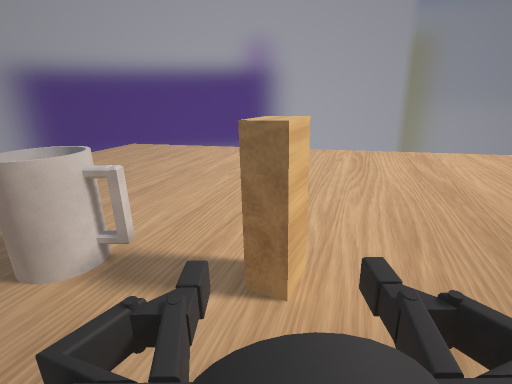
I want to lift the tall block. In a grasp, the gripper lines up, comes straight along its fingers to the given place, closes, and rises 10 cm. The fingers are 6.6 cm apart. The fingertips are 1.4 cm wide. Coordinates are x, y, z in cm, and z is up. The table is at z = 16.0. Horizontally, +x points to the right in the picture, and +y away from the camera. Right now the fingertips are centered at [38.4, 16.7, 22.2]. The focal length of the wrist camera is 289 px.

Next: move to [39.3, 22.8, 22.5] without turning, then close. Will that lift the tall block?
No

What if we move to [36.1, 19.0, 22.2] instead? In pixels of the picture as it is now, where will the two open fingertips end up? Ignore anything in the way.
[172, 251] and [300, 248]

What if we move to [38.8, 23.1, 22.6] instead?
[230, 212] and [332, 210]
